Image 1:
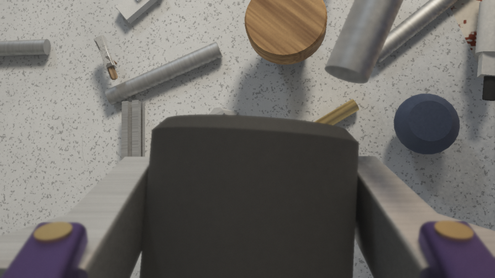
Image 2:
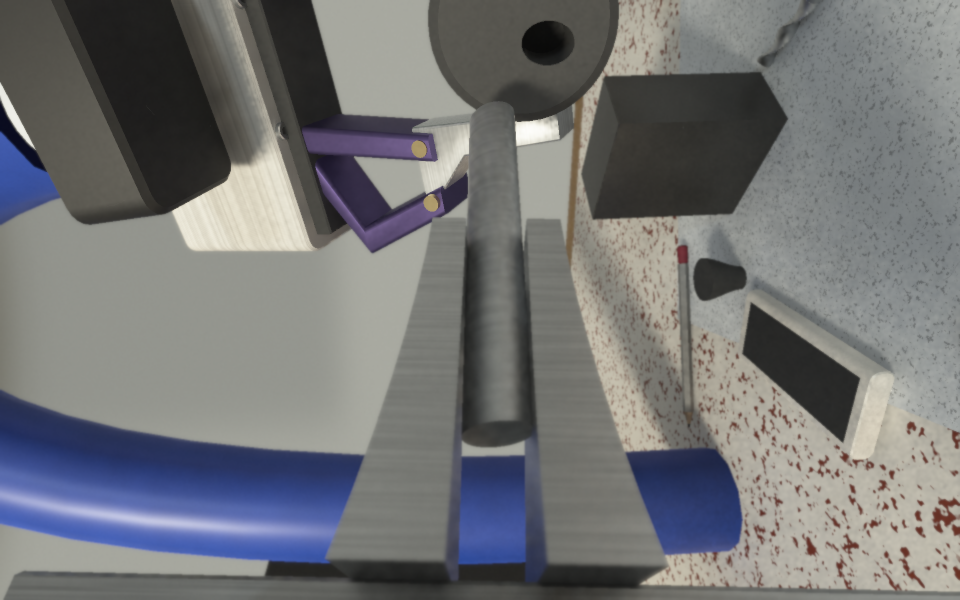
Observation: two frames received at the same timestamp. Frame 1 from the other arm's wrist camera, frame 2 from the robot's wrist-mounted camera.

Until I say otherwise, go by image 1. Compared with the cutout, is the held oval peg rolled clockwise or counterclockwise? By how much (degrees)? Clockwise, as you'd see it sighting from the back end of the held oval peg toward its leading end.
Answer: 30° counterclockwise

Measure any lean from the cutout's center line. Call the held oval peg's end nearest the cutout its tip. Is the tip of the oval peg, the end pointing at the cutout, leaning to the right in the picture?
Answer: No

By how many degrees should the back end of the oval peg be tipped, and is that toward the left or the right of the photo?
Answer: 20°, toward the left.

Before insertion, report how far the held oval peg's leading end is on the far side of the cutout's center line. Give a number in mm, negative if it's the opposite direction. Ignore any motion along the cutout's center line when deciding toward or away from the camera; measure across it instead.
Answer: -12.3

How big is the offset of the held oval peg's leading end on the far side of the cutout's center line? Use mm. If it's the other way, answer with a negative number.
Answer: -12.3

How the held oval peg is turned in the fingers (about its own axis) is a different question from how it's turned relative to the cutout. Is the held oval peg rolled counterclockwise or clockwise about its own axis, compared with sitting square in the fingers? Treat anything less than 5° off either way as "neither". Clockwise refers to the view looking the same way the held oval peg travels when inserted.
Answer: counterclockwise
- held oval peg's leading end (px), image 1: x=345, y=74
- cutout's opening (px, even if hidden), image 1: x=275, y=130
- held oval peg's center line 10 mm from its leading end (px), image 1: x=367, y=25
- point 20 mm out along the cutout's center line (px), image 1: x=280, y=39
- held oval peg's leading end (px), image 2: x=491, y=118
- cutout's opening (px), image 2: x=548, y=43
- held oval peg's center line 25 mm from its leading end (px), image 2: x=493, y=196
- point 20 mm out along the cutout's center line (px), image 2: x=557, y=56
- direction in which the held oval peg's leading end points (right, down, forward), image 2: [0.00, -0.78, 0.63]
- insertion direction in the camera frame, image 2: [0.02, -0.51, 0.86]
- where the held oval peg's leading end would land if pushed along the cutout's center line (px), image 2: x=492, y=108
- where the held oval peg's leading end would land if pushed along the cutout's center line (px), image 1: x=343, y=127
